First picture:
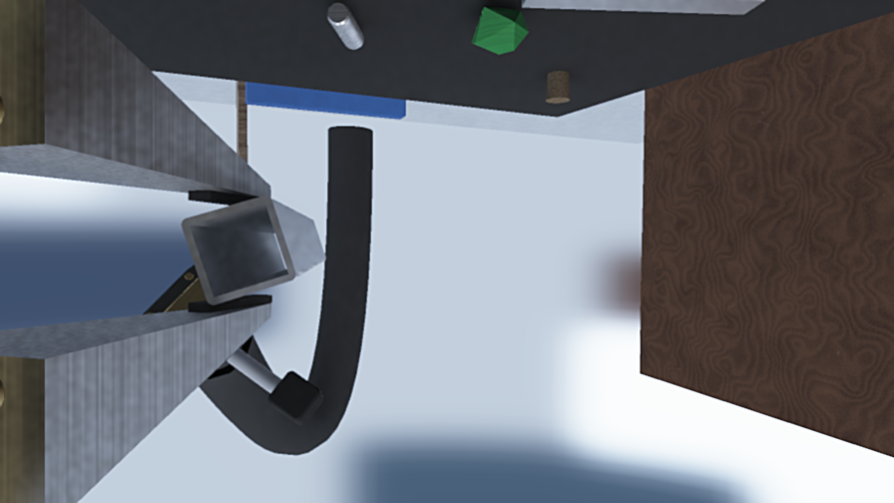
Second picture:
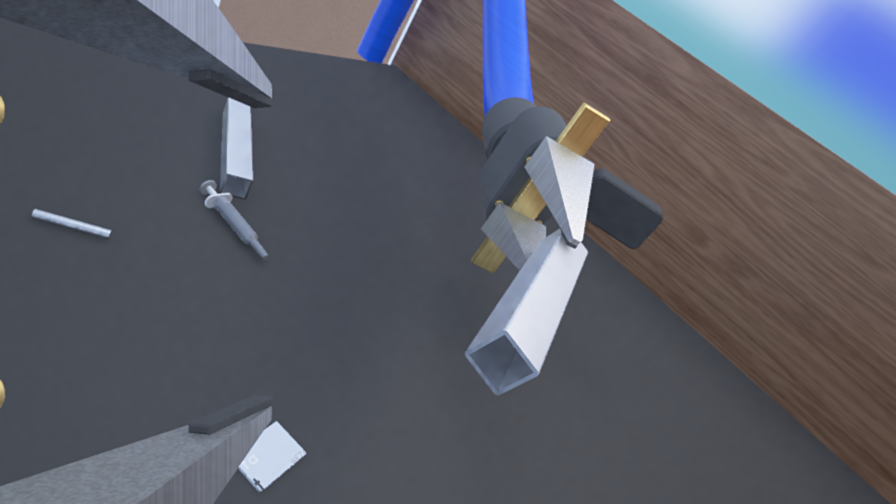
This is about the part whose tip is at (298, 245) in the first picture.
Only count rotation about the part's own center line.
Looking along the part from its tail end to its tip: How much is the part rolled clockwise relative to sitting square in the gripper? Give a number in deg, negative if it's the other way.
-18
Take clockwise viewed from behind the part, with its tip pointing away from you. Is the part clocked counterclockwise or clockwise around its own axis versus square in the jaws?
Counterclockwise
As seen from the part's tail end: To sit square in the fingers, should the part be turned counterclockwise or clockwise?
Clockwise
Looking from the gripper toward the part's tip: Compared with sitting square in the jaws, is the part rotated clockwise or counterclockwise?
Counterclockwise
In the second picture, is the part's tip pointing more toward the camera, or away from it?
Toward
